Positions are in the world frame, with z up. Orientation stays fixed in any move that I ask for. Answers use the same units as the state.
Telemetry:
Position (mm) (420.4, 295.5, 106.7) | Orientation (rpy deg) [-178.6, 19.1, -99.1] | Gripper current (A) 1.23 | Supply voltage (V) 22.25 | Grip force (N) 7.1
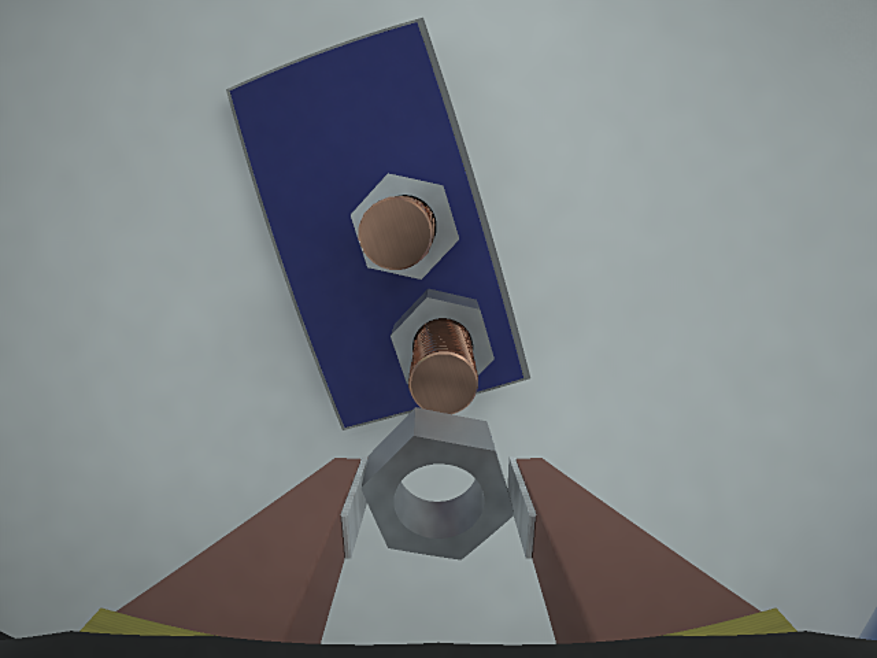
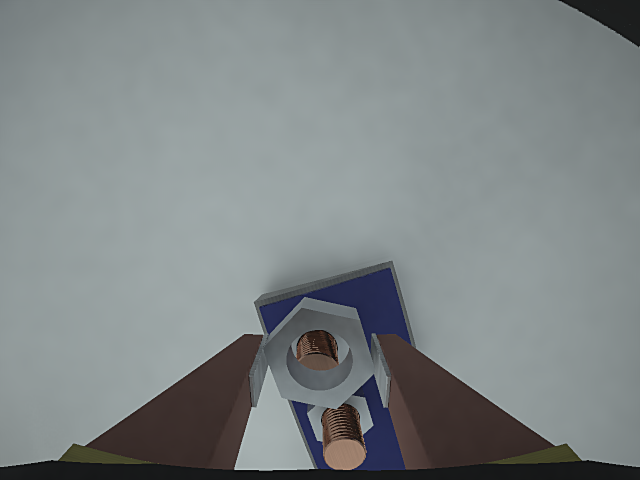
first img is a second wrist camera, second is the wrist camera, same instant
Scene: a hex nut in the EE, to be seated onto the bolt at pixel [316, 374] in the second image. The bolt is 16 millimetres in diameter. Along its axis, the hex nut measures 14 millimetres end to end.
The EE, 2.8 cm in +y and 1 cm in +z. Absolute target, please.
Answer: (420.4, 323.5, 116.7)
